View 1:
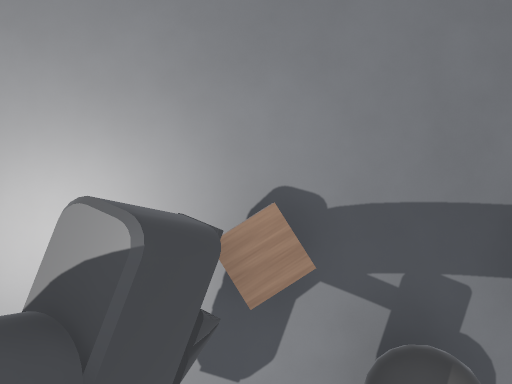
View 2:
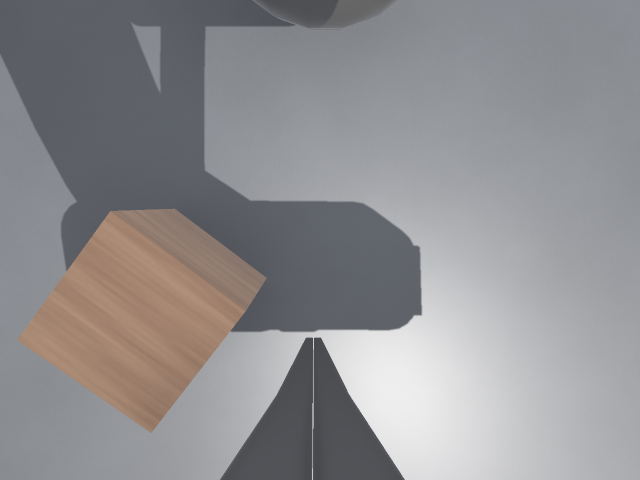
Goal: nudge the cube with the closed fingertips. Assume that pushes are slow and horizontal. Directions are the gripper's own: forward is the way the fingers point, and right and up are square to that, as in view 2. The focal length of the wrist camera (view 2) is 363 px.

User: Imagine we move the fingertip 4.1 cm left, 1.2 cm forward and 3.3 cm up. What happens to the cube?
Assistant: It slides, and turns counterclockwise by about 40° (seen from above).

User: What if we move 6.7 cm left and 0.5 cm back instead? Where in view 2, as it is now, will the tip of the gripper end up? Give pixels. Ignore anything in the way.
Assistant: (96, 364)

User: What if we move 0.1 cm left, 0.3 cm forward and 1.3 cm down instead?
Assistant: (311, 374)
